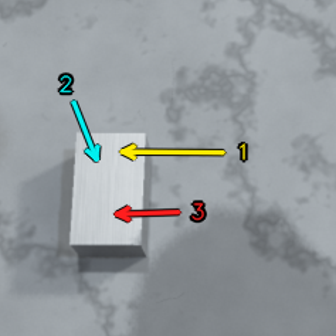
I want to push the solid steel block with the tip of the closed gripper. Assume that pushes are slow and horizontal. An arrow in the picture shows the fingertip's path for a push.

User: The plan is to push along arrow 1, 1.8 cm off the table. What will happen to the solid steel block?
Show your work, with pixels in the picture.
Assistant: The push goes from (223, 152) to (122, 151).
In the picture, it goes mostly left.
The center of mass is at (112, 195).
The push's line passes above the center of mass.
Pushing left, above the center of mass, turns it counterclockwise.
Answer: It slides, and turns counterclockwise by about 30° (seen from above).
